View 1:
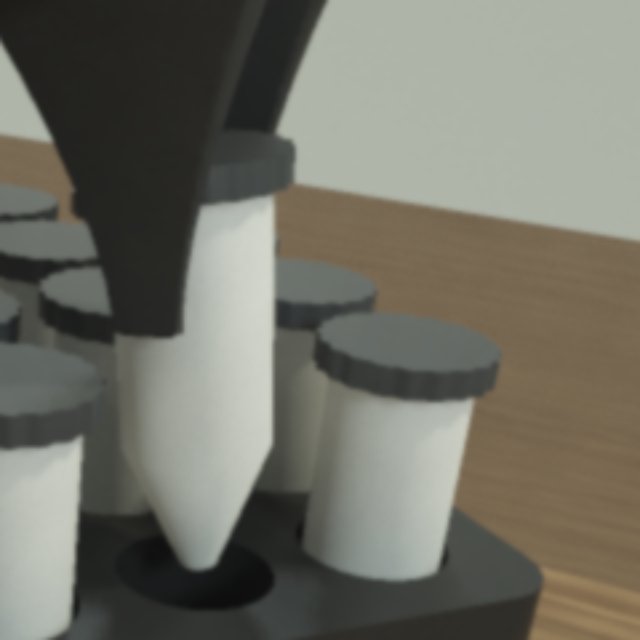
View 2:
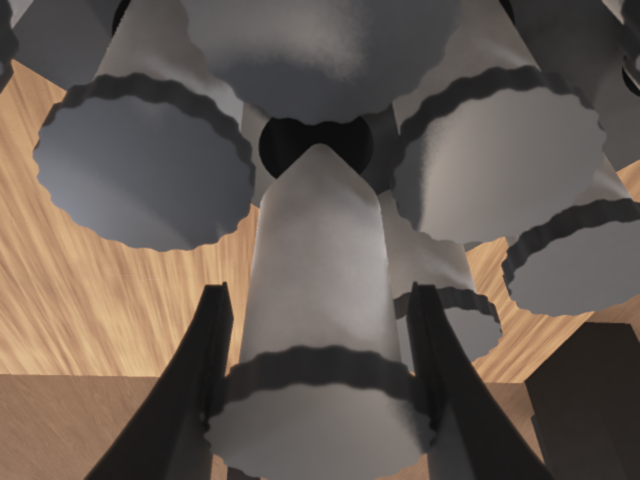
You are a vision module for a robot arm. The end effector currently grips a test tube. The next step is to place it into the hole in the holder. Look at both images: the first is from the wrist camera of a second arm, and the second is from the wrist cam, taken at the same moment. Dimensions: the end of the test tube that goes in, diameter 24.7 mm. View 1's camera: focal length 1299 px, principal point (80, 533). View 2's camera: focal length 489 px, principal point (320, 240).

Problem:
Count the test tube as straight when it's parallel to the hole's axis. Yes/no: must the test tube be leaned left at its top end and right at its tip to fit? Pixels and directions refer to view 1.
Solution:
no
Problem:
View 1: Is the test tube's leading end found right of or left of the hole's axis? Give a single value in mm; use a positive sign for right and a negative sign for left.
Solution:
0.4
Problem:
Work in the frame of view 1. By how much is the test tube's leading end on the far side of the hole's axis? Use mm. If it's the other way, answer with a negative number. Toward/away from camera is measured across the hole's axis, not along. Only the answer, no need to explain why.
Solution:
0.8
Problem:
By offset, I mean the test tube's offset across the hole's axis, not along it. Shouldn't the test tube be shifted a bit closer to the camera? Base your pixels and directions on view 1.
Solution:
Yes
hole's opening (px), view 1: (194, 570)
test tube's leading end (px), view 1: (198, 560)
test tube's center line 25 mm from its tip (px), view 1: (195, 425)
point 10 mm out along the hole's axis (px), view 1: (200, 518)
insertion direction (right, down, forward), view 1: [-0.06, 0.89, 0.45]
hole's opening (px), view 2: (316, 150)
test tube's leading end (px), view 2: (320, 154)
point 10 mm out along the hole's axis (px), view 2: (317, 178)
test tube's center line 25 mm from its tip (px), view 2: (320, 224)
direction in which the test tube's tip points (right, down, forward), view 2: [0.00, -0.69, 0.73]
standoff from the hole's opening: 1.5 mm
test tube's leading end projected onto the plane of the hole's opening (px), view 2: (319, 150)
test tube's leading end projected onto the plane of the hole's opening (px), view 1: (197, 568)
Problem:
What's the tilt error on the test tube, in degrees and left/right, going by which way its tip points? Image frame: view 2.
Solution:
2° right
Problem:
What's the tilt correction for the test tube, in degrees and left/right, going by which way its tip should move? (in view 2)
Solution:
2° left
